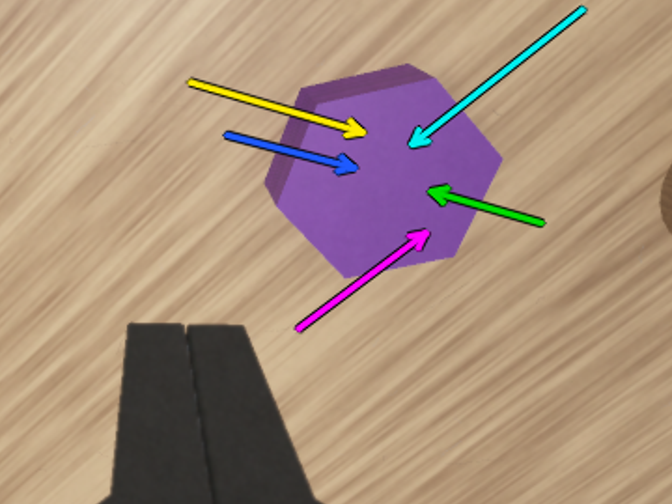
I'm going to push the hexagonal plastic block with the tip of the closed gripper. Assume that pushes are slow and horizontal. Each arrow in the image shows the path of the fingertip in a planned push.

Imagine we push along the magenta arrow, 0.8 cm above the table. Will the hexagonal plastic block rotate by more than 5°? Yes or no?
Yes
